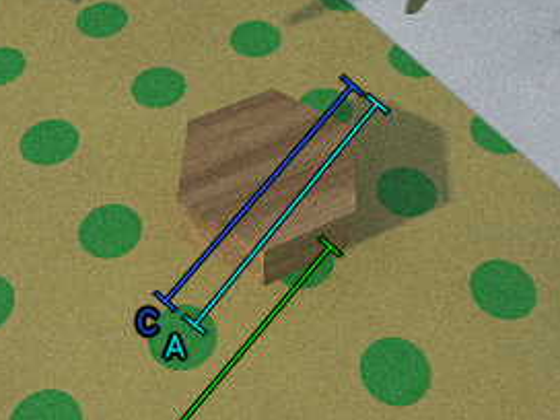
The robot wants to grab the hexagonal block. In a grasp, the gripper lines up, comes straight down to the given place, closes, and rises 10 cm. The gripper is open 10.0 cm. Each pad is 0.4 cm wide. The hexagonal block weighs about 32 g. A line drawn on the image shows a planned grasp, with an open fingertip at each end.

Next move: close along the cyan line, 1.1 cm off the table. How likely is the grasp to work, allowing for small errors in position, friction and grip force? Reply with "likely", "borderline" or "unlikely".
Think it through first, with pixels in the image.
Open fingertips: (194, 324) and (377, 103)
Way in: clear.
The fingers overlap it by 1.2 cm from their tips.
Width at the pads: 5.1 cm
Once gripped, the pads press on it head-on.
Weight: about 32 g
Center of mass: (268, 184), 1.0 cm horizontally from the middle of where it's gripped
The pads can hold that.
Answer: likely
